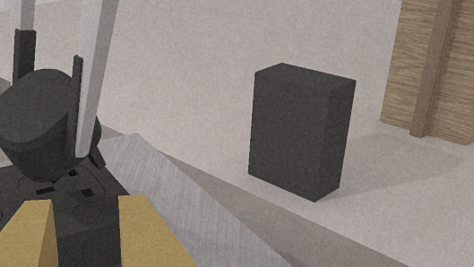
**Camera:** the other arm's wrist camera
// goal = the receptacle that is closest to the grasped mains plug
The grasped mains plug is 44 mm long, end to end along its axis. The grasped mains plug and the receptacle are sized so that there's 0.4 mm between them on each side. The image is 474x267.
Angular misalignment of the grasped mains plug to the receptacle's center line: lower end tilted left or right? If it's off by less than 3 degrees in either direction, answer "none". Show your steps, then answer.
Lower end at (69, 166)
30 mm back along its center line: (45, 126)
If it were straight, that would be at (63, 105)
The difference has a component of 20.0 px left
At about 2.34 px/mm, that's 20.0 / 2.34 = 8.5 mm
Its top leans asin(8.5 / 30) = 16° that way, so its lower end points right
Final answer: Right
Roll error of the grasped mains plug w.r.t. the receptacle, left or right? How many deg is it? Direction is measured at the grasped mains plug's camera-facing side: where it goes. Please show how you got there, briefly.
Across its lower end, its midline runs from (51, 182) to (88, 150)
Matched to the receptacle, that would run from (48, 178) to (91, 153)
So it's rolled about 14° right
Final answer: Right, 14 degrees
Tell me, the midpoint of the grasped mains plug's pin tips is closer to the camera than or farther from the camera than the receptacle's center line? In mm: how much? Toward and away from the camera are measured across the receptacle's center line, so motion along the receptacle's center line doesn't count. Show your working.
Lower end at (69, 166), receptacle at (60, 186)
Gap along the axis ≈ 9.6 mm
Pushed straight in, it lands at (71, 184)
Its miss has a component of 1.5 px farther from the camera
Scale that way ≈ 1.02 px/mm
Offset = 1.5 / 1.02 = 1.5 mm
Final answer: Farther, 1.5 mm
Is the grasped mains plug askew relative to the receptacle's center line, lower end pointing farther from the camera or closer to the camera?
Farther
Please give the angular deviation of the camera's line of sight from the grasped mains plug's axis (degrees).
41 degrees
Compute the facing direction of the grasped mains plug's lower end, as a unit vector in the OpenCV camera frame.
[0.28, 0.55, 0.79]
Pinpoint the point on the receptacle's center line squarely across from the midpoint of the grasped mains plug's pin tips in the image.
(58, 168)
